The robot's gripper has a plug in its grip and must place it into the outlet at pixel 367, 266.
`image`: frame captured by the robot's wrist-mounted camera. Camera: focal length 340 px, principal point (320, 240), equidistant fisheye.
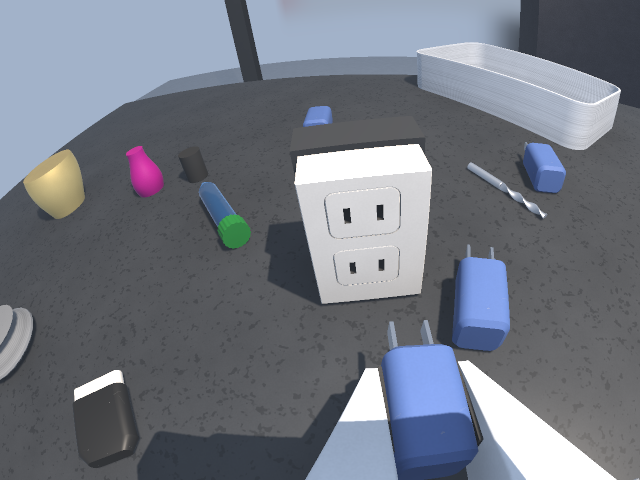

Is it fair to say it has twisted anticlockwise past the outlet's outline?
No

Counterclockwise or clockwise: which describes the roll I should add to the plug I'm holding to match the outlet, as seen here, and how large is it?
Counterclockwise, 7°.

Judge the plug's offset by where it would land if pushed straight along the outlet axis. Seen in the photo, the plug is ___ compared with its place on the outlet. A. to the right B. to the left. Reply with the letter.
A

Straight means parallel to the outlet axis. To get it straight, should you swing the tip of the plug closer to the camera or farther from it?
closer

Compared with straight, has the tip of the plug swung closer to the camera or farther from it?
farther

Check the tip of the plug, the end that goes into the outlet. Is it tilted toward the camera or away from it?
Away from it

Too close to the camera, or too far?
Too close.

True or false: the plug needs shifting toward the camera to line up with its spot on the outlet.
False

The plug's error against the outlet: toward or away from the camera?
Toward
